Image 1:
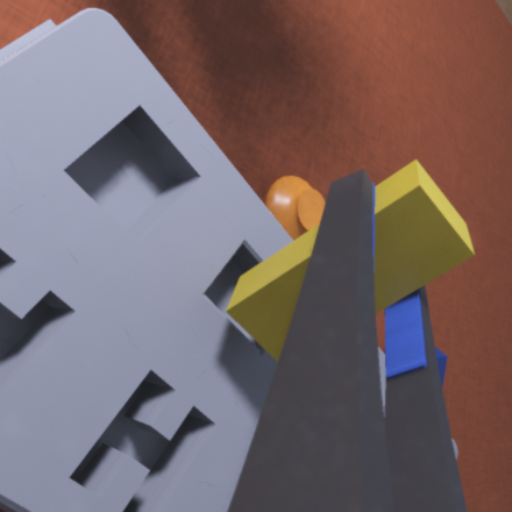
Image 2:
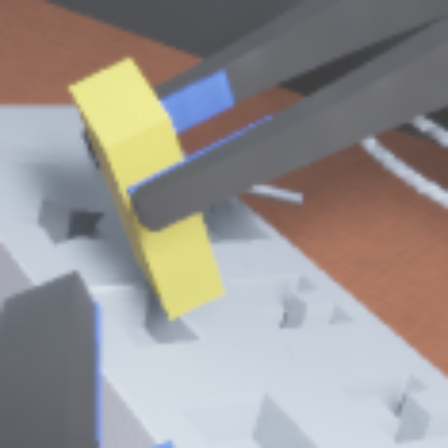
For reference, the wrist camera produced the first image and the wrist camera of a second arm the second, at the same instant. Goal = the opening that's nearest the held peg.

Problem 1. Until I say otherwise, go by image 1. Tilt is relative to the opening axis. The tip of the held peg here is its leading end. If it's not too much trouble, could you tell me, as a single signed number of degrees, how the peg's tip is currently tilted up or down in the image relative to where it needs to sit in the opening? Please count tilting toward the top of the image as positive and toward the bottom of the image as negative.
-32°
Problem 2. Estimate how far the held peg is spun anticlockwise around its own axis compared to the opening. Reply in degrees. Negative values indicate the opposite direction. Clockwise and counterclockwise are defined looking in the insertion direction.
-6
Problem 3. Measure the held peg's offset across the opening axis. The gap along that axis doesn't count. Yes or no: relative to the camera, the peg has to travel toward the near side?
No
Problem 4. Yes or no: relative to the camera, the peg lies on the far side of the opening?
No
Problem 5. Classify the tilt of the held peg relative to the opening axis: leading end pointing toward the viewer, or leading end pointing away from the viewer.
toward
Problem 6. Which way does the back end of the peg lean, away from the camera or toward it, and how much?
Away from the camera, 11 degrees.
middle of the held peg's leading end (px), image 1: [261, 321]
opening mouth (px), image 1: [253, 297]
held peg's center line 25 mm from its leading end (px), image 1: [328, 279]
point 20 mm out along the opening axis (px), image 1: [296, 301]
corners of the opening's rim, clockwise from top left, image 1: [244, 243], [293, 300], [261, 351], [206, 294]
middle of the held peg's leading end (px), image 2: [179, 275]
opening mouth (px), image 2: [145, 312]
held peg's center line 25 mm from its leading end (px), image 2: [157, 214]
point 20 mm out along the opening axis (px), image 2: [160, 247]
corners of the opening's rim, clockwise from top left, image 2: [91, 288], [153, 284], [202, 337], [138, 344]
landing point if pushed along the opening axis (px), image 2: [171, 310]
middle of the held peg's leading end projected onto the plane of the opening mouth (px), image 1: [238, 318]
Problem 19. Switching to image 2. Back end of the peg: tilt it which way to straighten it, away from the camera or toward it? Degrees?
Away from the camera, 27°
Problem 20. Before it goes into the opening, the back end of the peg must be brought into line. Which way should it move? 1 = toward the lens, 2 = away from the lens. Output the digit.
2
